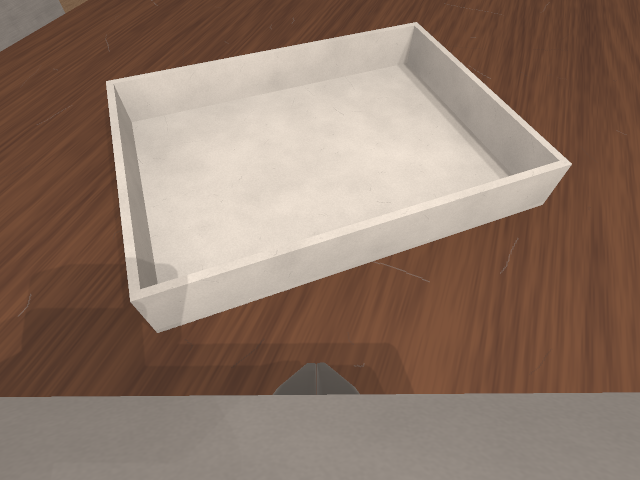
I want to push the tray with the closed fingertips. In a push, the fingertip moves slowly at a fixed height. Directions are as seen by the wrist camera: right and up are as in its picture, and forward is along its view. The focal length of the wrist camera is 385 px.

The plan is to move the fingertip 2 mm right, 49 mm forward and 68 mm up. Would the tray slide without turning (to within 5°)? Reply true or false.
true
